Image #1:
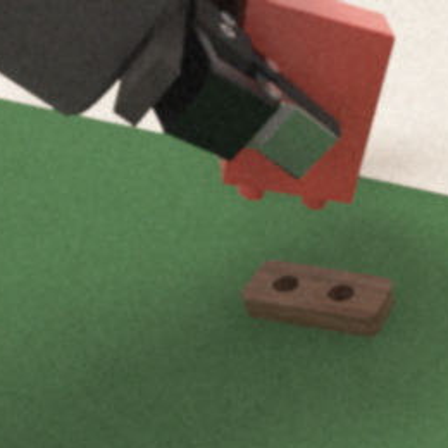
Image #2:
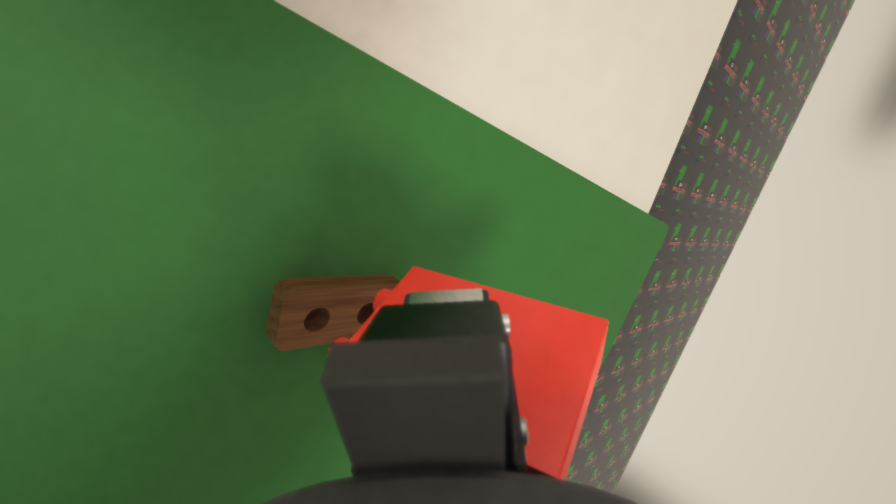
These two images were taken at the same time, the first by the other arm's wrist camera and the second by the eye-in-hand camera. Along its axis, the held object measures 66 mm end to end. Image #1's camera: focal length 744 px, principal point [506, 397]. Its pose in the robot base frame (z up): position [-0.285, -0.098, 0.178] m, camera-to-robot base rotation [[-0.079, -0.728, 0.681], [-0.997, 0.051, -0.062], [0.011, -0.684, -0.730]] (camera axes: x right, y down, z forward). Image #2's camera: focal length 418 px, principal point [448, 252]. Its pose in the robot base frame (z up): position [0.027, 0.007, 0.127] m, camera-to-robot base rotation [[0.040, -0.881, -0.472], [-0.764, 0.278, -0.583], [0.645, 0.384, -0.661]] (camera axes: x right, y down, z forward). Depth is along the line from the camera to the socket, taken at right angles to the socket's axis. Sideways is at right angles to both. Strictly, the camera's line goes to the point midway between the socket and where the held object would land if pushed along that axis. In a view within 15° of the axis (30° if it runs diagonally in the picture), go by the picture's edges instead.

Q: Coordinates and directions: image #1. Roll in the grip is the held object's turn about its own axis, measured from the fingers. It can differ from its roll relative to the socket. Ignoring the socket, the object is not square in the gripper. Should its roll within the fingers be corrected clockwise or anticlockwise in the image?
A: Clockwise
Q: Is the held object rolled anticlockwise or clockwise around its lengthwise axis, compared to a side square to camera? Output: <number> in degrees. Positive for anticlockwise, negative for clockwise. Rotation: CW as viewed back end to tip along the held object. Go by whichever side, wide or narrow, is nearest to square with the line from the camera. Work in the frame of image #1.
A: 12.2
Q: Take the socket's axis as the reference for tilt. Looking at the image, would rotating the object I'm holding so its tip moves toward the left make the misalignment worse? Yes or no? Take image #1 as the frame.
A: Yes
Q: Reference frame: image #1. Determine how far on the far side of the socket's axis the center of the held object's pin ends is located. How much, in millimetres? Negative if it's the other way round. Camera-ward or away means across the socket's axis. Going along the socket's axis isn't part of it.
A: 17.7
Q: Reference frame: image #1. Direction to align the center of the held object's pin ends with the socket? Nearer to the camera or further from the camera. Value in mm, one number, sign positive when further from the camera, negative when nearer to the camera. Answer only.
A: -17.7
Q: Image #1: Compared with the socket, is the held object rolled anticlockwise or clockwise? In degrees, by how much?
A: 31.3° anticlockwise
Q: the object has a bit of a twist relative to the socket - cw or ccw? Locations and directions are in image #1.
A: ccw
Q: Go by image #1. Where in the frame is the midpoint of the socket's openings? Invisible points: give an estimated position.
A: [313, 288]
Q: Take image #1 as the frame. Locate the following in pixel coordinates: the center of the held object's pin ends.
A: [282, 199]
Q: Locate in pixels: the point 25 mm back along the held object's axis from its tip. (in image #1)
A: [295, 133]
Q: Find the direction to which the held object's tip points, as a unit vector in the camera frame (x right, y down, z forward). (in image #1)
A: [-0.36, 0.69, 0.63]
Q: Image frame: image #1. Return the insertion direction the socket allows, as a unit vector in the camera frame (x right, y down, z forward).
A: [-0.01, 0.68, 0.73]
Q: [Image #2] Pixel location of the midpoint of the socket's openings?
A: [343, 316]
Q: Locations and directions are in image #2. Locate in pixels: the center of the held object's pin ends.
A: [359, 324]
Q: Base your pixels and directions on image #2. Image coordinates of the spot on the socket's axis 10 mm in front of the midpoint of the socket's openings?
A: [357, 330]
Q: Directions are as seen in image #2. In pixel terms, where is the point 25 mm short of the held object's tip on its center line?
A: [431, 351]
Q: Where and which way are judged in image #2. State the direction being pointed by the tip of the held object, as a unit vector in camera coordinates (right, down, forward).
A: [-0.87, -0.22, 0.43]
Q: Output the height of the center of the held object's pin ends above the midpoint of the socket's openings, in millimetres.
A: 26.5
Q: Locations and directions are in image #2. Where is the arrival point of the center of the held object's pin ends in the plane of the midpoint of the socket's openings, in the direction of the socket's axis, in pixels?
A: [320, 285]
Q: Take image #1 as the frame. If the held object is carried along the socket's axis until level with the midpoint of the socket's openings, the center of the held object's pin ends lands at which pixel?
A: [297, 261]
